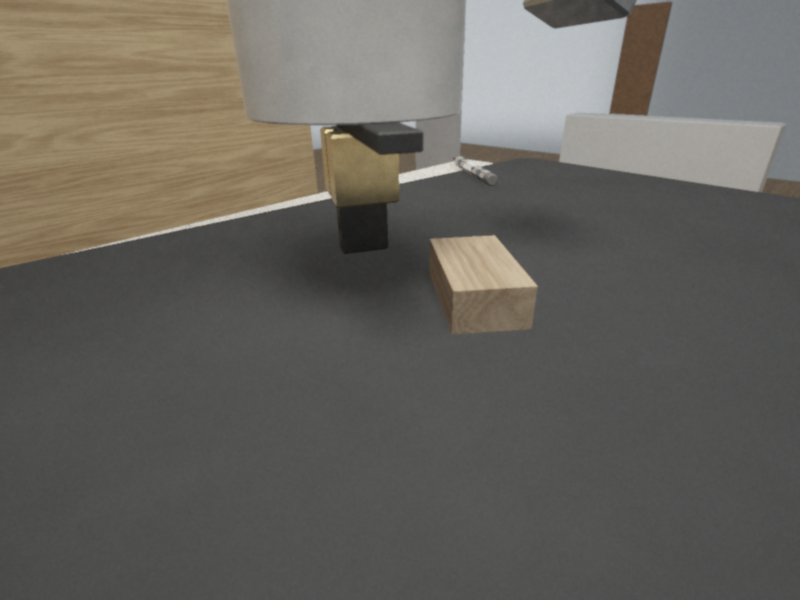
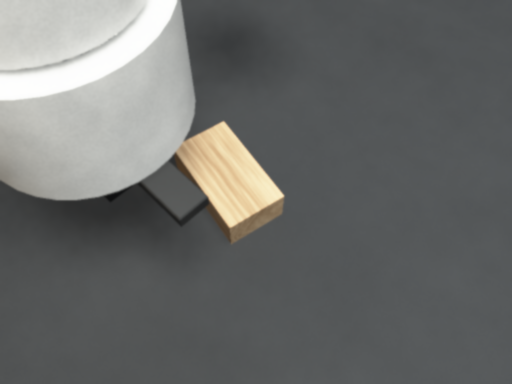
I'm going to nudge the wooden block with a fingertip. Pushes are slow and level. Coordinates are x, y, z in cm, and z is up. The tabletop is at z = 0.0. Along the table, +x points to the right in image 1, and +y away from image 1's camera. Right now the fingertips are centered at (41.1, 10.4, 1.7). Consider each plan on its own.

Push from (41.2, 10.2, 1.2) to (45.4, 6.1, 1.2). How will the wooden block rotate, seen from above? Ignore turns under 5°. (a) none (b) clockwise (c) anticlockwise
c

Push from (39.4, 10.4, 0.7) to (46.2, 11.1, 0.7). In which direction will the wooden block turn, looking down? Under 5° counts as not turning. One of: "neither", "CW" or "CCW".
CW

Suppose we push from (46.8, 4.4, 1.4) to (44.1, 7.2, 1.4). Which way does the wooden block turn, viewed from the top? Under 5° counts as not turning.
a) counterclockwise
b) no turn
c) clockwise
c
